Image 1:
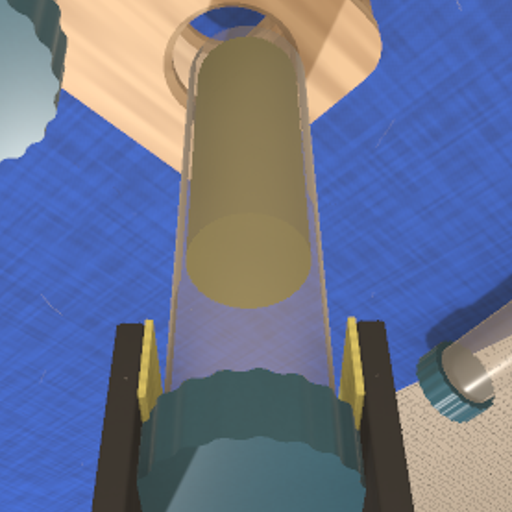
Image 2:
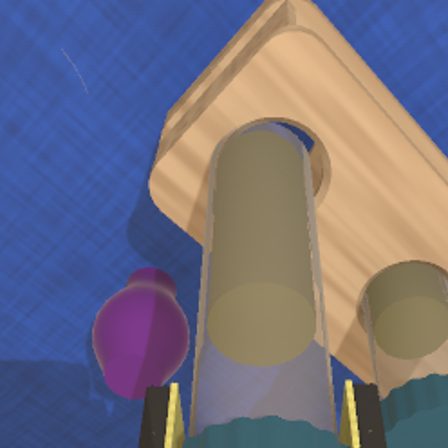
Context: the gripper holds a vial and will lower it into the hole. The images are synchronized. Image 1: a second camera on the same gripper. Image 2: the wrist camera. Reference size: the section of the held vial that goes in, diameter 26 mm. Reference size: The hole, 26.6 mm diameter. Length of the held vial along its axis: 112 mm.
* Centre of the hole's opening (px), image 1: (231, 67)
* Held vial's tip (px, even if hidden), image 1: (246, 80)
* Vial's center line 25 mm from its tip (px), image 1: (247, 143)
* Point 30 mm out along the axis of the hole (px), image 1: (233, 154)
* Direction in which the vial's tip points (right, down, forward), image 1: [0.01, -0.76, 0.66]
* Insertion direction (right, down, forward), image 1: [-0.01, -0.80, 0.59]
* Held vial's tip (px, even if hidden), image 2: (260, 169)
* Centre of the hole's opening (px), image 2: (273, 176)
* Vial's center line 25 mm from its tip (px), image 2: (260, 223)
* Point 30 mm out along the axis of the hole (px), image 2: (273, 234)
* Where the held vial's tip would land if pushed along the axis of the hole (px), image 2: (260, 167)
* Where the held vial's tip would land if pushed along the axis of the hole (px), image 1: (246, 77)

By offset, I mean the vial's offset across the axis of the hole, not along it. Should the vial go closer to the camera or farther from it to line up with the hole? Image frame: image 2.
Farther

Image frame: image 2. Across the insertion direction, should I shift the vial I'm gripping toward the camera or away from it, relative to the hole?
I should shift it away from the camera.

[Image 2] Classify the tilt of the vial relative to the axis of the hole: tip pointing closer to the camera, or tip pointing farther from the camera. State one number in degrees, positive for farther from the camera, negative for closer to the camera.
-4

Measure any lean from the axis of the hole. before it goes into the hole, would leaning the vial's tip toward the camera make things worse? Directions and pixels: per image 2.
yes

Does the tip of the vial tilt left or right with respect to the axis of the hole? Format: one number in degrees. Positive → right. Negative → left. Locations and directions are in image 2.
-1

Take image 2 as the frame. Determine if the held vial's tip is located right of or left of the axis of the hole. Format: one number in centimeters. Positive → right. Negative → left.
-0.34

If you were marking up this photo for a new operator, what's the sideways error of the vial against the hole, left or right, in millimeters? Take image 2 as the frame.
Left, 3.4 mm

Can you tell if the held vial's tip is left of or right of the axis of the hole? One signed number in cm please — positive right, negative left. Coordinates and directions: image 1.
0.33

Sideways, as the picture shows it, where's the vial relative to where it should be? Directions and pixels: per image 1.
Too far right
